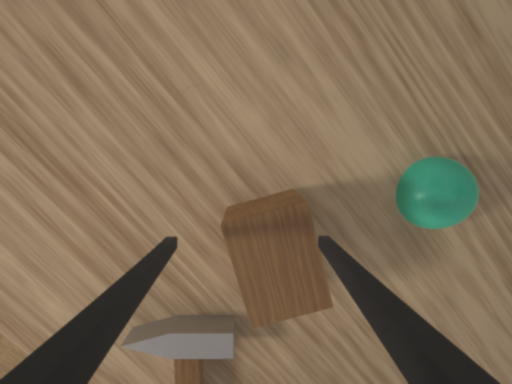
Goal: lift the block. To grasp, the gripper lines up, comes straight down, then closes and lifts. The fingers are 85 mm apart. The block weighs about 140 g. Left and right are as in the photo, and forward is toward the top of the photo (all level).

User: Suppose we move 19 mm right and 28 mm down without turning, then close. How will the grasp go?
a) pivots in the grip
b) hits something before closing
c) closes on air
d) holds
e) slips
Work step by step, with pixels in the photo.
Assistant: Open fingertips: (215, 226) and (334, 226)
Their height above the table: 33 mm
Way in: clear.
The fingers overlap it by 21 mm from their tips.
Width at the pads: 59 mm
Once gripped, the pads press on it about 10° from head-on.
Weight: about 140 g
Center of mass: (274, 251), 22 mm horizontally from the middle of where it's gripped
The pads can hold that.
Answer: d

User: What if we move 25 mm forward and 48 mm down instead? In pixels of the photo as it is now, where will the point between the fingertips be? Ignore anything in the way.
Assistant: (248, 188)

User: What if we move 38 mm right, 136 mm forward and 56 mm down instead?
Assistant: (299, 36)

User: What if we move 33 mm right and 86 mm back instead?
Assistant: (298, 364)

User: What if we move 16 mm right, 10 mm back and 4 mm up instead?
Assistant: (275, 259)
